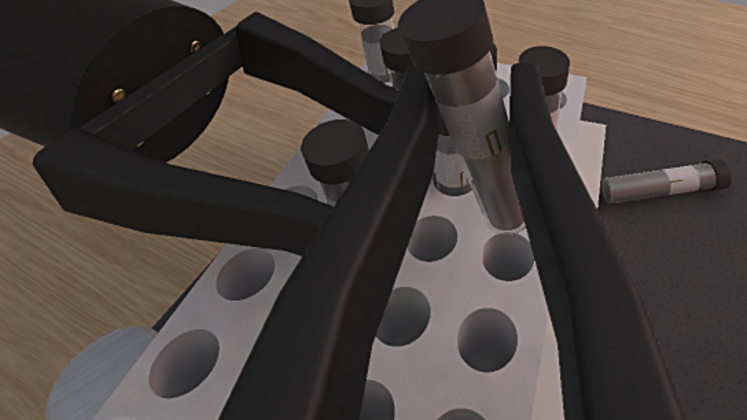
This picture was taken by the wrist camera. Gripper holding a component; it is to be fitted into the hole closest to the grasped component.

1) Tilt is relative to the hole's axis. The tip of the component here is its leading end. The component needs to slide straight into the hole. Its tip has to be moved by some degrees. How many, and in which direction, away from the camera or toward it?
2 degrees, toward the camera.
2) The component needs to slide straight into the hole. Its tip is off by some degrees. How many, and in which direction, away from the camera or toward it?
2 degrees, away from the camera.
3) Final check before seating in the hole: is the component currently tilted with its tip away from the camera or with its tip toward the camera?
It is tilted with its tip 2° away from the camera.
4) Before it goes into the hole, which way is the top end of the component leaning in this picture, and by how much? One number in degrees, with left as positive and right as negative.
12°
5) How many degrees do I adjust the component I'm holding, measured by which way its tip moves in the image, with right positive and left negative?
-12°
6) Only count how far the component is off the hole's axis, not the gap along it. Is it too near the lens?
No
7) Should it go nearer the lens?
Yes
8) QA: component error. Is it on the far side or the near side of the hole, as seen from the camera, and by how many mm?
Far side, 4 mm
